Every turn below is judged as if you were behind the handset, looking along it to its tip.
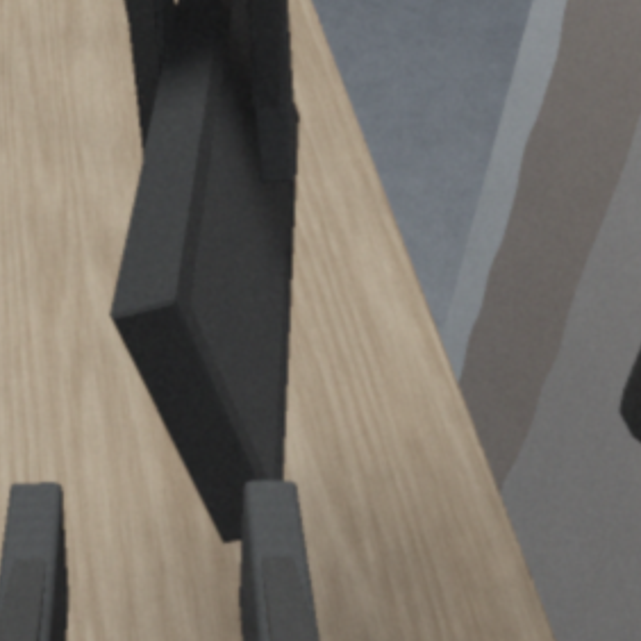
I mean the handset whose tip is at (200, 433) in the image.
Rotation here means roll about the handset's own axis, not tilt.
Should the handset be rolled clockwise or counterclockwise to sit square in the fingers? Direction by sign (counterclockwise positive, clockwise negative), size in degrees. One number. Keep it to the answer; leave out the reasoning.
13
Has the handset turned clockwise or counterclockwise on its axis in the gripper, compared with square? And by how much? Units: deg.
clockwise, 13°
